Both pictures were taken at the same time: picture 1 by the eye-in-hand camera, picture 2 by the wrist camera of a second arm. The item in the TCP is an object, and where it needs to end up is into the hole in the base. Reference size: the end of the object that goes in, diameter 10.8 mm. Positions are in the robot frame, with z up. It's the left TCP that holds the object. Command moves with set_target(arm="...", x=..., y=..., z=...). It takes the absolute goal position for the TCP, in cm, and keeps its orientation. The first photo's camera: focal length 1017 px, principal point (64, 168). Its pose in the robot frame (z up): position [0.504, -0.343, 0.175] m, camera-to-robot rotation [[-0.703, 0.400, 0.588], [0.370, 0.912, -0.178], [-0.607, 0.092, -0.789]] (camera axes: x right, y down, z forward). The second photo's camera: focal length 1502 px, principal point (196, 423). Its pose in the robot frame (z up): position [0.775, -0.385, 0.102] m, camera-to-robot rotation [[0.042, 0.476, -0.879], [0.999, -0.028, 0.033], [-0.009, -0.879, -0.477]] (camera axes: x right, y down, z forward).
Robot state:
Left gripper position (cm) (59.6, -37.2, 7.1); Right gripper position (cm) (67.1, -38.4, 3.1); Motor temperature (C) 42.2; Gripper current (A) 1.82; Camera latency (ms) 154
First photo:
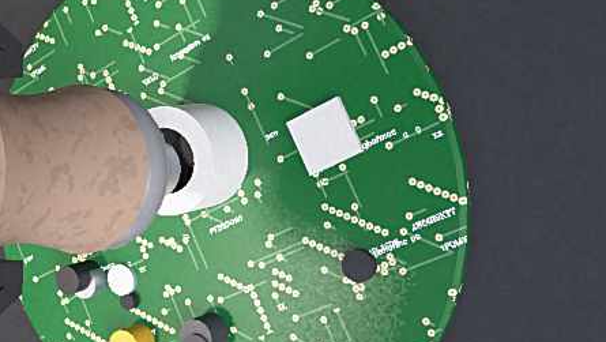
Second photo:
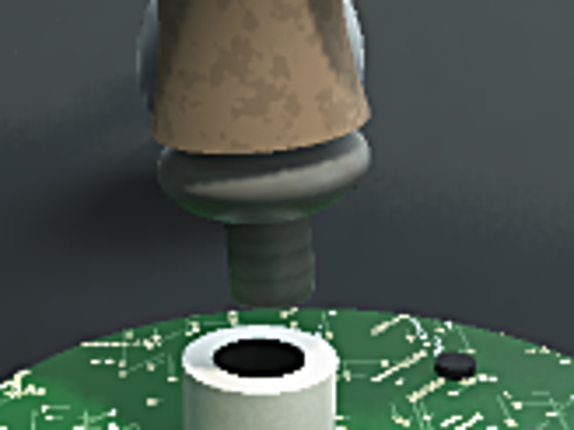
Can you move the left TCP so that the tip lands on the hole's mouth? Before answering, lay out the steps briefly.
Now at (59.6, -37.2, 7.1)
Move by (0.2, -0.2, -0.8)
x: 59.6 + 0.2 = 59.8
y: -37.2 - 0.2 = -37.4
z: 7.1 - 0.8 = 6.3
So: set_target(arm="left", x=59.8, y=-37.4, z=6.3)
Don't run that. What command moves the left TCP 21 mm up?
set_target(arm="left", x=59.6, y=-37.2, z=9.2)
